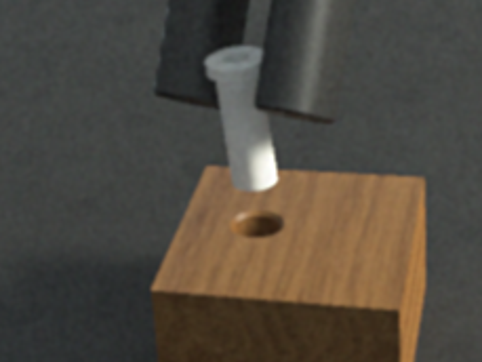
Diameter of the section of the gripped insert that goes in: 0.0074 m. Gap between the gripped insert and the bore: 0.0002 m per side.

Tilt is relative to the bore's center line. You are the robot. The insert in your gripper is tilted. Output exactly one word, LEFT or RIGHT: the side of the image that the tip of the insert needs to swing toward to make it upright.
LEFT
